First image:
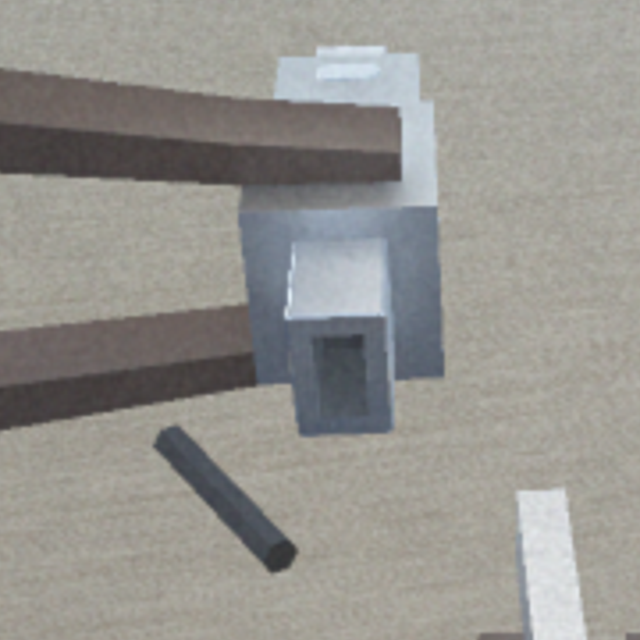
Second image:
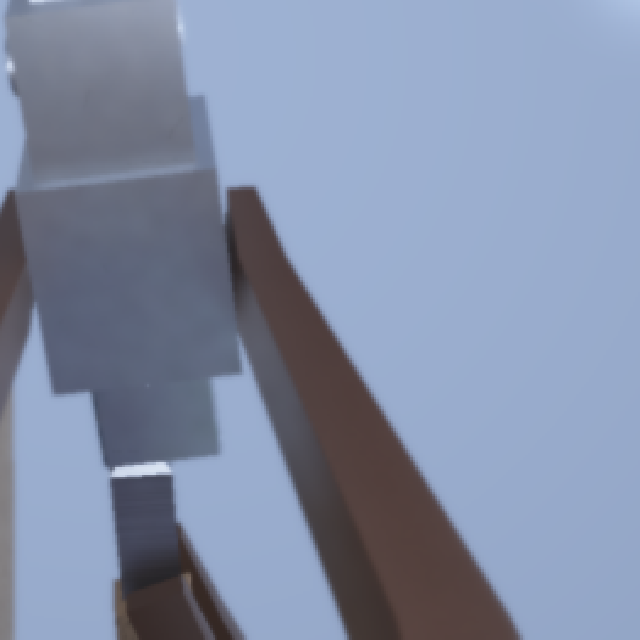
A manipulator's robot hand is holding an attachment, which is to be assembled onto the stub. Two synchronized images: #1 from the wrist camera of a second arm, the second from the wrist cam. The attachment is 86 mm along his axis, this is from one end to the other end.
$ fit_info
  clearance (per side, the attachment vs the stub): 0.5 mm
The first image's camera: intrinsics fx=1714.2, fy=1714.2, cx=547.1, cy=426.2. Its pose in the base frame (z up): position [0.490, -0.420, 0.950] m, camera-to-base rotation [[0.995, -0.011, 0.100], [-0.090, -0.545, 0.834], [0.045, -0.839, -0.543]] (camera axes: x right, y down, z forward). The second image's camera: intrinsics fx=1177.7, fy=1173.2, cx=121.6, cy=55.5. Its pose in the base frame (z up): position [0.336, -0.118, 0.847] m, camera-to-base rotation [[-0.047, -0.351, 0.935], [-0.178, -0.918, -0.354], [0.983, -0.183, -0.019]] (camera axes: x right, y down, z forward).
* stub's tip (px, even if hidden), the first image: (539, 519)
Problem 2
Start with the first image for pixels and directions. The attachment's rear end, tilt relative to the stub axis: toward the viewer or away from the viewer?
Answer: away
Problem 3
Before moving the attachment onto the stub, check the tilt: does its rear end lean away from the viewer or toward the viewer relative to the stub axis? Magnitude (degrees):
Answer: 3.4° away
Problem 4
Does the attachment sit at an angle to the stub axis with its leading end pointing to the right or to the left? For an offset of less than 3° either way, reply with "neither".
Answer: neither
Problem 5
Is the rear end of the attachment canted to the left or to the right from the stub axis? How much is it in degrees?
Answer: 0.8° right
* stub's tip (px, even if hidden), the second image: (140, 458)
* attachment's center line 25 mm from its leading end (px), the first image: (345, 275)
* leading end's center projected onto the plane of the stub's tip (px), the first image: (339, 497)
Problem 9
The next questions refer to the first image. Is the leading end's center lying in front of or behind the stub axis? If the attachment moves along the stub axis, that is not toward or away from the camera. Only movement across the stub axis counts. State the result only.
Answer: in front
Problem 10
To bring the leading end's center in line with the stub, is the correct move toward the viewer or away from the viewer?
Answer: away
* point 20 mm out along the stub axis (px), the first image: (526, 413)
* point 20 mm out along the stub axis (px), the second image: (131, 365)
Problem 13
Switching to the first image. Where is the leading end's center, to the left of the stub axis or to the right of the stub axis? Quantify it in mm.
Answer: 23 mm left
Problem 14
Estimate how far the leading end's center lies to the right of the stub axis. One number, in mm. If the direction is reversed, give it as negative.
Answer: -23
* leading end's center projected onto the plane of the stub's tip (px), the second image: (172, 551)
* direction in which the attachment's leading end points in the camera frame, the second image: [0.14, 0.93, 0.34]
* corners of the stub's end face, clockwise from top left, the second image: (116, 455), (163, 451), (164, 461), (116, 465)
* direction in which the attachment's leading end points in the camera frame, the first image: [0.07, 0.58, -0.81]
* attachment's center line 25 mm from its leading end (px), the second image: (140, 298)
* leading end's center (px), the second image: (162, 437)
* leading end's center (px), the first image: (340, 377)
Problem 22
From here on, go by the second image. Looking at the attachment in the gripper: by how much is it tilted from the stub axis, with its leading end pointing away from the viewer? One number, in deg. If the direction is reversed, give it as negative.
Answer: -1.0
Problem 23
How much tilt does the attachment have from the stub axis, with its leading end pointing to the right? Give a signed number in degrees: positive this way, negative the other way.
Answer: +3.4
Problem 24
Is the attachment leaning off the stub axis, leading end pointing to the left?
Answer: no
